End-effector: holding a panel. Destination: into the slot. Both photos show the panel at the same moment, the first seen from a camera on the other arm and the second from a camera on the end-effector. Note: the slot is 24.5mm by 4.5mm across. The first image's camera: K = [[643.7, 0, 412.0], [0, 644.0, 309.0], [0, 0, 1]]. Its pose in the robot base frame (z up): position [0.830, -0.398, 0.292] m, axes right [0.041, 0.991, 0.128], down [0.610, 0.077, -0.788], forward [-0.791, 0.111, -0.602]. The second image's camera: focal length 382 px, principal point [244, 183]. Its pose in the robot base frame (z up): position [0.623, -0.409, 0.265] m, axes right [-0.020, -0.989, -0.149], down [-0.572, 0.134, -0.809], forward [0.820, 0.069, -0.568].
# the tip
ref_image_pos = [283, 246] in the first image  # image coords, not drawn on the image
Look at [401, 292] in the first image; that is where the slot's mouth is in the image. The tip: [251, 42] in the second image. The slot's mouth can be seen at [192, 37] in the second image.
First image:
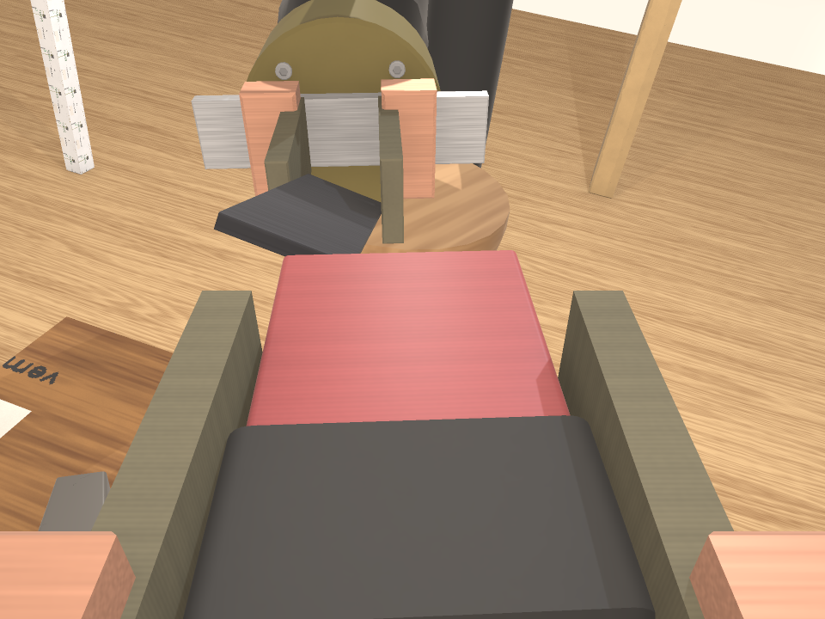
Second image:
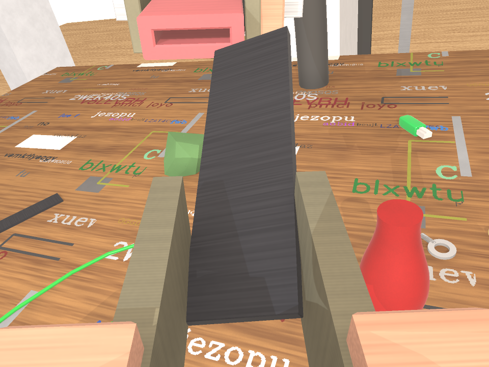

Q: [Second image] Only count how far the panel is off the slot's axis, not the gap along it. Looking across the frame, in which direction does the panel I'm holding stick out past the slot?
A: To the right.
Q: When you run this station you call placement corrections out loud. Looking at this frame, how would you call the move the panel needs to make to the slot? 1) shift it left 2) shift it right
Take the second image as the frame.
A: 1
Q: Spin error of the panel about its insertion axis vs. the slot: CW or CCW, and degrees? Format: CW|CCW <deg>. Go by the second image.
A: CCW 22
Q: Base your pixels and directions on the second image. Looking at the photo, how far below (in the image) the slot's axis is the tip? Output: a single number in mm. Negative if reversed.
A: -1.7
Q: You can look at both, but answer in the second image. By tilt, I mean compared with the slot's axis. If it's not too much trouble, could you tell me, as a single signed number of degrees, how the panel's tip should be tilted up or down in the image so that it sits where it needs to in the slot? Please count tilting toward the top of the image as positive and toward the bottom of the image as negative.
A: -20°
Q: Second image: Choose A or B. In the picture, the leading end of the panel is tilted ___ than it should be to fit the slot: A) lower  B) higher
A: B
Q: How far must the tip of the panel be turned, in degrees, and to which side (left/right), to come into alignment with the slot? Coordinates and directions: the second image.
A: 3 degrees, left
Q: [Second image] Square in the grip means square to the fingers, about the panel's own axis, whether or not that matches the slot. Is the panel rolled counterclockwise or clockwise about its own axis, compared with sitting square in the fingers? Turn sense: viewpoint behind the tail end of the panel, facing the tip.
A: counterclockwise
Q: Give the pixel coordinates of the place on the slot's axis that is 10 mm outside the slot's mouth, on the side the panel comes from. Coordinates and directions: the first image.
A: [399, 257]
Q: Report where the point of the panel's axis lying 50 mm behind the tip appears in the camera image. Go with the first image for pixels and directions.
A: [329, 207]
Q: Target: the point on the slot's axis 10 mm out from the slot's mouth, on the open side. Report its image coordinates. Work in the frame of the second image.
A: [189, 46]
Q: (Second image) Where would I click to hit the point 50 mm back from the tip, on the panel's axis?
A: [245, 181]
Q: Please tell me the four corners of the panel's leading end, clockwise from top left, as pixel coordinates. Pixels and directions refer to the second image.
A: [214, 50], [287, 25], [290, 34], [219, 57]
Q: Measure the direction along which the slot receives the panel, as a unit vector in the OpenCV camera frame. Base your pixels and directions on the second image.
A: [-0.02, -0.59, 0.81]
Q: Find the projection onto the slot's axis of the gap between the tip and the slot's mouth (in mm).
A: 12.0 mm
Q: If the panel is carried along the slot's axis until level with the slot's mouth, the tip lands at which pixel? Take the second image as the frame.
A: [250, 31]
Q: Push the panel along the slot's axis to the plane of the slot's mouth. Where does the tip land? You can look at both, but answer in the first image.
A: [273, 288]
